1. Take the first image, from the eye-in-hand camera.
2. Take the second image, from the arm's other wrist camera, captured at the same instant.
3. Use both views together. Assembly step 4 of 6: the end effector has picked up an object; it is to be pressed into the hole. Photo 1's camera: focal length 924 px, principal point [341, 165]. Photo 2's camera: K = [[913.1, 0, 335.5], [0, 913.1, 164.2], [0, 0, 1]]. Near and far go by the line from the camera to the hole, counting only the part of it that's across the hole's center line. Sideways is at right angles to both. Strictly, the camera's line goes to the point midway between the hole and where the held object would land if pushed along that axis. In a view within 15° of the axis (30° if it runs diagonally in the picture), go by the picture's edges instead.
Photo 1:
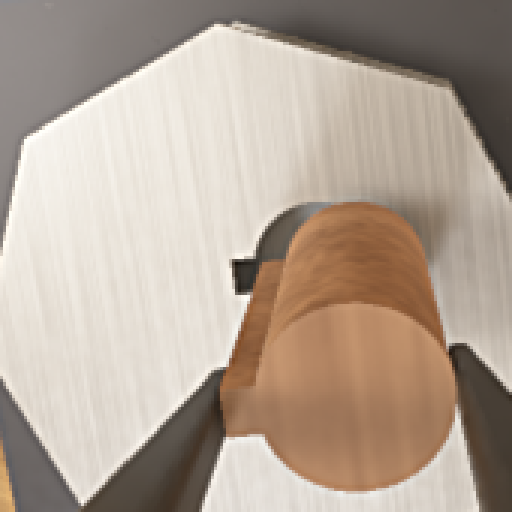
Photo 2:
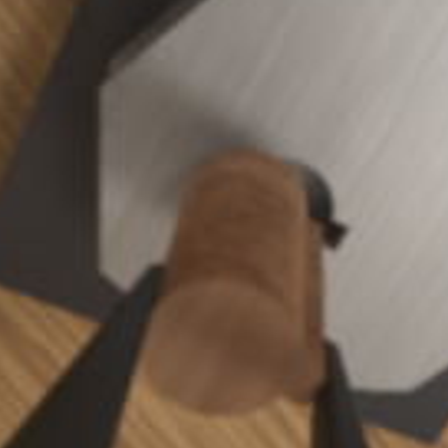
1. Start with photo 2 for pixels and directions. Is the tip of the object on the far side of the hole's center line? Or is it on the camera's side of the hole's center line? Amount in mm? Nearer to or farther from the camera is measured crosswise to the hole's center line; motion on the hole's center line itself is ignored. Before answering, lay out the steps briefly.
Photo 2: tip at [245, 204], hole at [274, 210]
Photo 1: tip at [355, 268], hole at [321, 269]
Let g be the gap along the axis, d the offset away from photo 2's camera, and s the offset to the right in photo 2
s ≈ -6.7 mm
In photo 2 it looks -1.7 mm out along the axis: 0.5 g + 0.87 d + 0.03 s = -1.7
In photo 1 it looks -3.0 mm out along the axis: 0.31 g - 0.5 d + 0.81 s = -3.0
Solving: g = 2.6 mm, d = -3.2 mm
Final answer: Camera's side, 3.2 mm

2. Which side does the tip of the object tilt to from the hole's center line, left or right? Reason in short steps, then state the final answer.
Tip at [245, 204]
50 mm back along its center line: [226, 321]
If it were straight, that would be at [243, 337]
The difference has a component of 17.4 px left
At about 5.48 px/mm, that's 17.4 / 5.48 = 3.2 mm
Its rear end leans asin(3.2 / 50) = 4° that way, so its tip points right
Final answer: Right

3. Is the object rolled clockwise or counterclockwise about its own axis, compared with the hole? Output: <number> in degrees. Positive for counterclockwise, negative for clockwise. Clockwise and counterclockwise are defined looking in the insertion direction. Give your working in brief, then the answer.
Across its tip, its midline runs from [182, 173] to [307, 234]
Matched to the hole, that would run from [182, 173] to [307, 233]
So it's rolled about 0°
Final answer: 0

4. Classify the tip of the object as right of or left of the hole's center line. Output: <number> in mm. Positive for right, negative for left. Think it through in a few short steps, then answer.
Tip at [245, 204], hole at [274, 210]
Gap along the axis ≈ 2.8 mm
Pushed straight in, it lands at [245, 198]
Its miss has a component of 28.4 px left
Scale that way ≈ 4.23 px/mm
Offset = 28.4 / 4.23 = 6.7 mm
Final answer: -6.7

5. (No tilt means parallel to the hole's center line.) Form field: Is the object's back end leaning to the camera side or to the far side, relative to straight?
The back end leans 4° to the camera side.

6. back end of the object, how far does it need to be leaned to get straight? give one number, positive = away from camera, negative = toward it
+4°
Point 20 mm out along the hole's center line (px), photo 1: [307, 300]
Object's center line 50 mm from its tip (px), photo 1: [355, 371]
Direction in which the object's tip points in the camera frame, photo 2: [-0.02, -0.39, 0.92]
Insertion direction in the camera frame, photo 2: [-0.08, -0.45, 0.89]
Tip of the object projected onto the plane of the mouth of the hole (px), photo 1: [357, 265]

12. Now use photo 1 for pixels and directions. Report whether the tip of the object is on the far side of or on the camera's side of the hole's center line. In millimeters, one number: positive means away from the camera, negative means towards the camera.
-3.7
